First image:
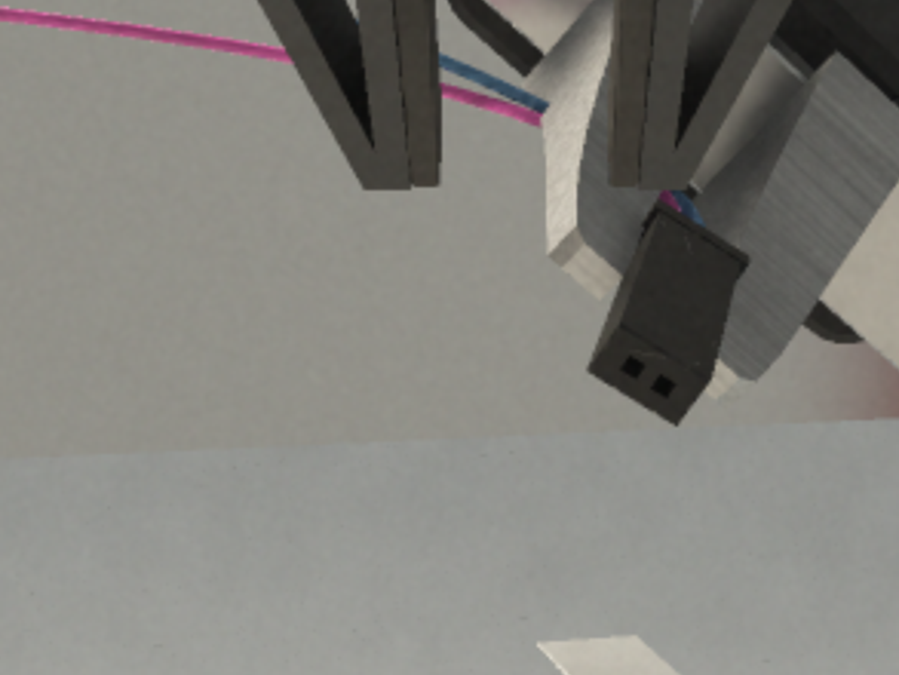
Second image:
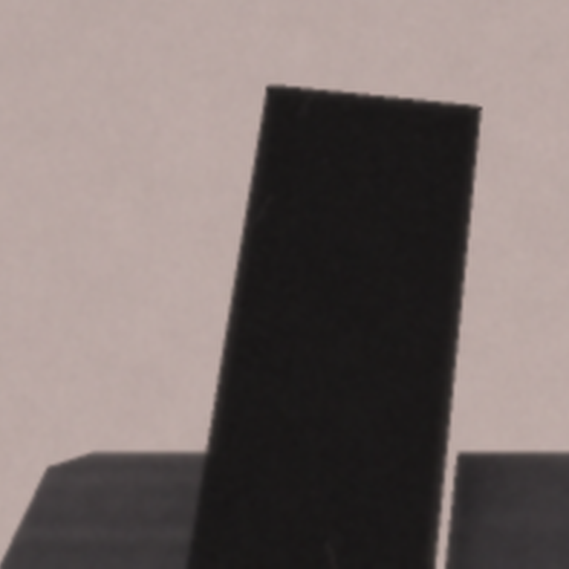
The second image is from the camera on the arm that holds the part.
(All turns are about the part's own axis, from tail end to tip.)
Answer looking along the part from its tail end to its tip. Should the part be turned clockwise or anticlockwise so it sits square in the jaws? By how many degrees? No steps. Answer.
10° anticlockwise
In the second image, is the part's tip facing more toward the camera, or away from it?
away
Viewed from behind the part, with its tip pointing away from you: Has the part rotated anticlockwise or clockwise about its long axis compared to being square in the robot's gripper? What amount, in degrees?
10° clockwise
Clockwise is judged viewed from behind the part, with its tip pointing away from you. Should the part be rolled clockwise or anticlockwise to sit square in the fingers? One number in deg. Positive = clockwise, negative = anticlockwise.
-10
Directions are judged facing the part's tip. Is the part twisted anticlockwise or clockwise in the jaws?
anticlockwise
